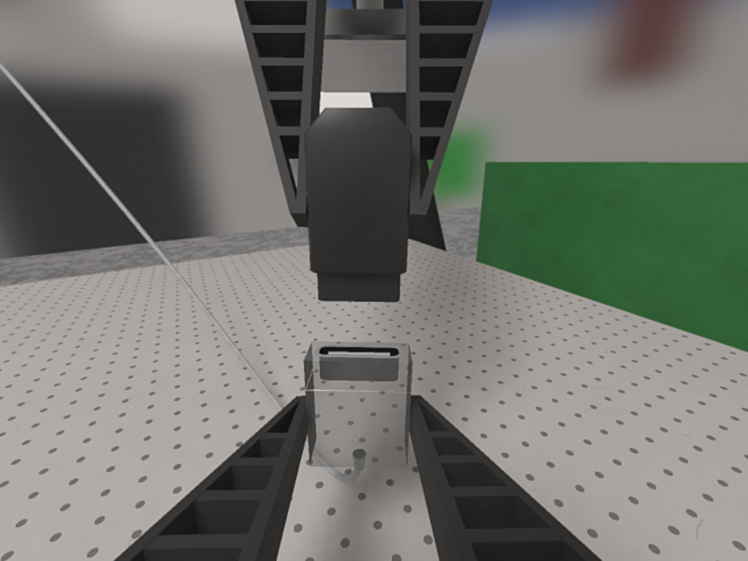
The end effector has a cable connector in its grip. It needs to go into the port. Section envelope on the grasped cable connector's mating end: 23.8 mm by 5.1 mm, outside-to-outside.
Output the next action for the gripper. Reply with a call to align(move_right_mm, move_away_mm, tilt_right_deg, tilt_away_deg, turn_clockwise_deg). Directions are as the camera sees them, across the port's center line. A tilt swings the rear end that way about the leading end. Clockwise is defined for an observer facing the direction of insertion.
align(0.0, 0.0, 0, 0, 0)
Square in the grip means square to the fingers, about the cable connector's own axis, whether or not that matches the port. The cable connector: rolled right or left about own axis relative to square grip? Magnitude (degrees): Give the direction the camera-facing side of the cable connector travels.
0°
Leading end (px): [359, 299]
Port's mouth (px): [359, 351]
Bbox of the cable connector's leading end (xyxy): [318, 296, 399, 302]
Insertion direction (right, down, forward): [-0.01, 0.95, 0.31]
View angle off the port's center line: 63°
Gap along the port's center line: 16.9 mm
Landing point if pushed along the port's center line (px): [359, 351]
